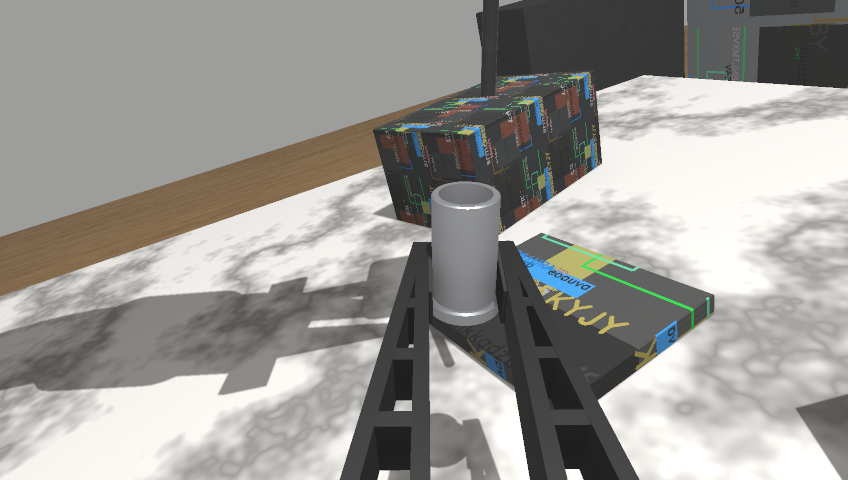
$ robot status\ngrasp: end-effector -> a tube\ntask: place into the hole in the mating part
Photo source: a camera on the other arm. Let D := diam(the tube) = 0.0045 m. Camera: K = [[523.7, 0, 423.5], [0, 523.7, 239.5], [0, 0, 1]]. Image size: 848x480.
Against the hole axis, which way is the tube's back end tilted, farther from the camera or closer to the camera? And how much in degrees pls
Farther, 7°
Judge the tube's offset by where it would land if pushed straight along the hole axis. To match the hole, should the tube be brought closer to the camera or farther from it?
Closer
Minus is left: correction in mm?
-5 mm
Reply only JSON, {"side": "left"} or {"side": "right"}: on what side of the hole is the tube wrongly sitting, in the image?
{"side": "right"}
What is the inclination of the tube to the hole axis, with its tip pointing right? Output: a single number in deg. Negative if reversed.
0
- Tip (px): [487, 95]
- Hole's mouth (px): [465, 193]
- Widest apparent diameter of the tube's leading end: 15 px
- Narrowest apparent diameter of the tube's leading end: 1 px
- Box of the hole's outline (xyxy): [438, 183, 493, 204]
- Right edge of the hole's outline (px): [493, 194]
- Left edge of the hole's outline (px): [438, 192]
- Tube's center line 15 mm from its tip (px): [489, 42]
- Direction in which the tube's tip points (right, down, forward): [0.01, 0.93, 0.36]
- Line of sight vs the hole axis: 67°
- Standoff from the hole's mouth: 18 mm
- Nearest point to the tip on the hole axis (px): [467, 125]
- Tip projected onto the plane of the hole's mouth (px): [485, 153]
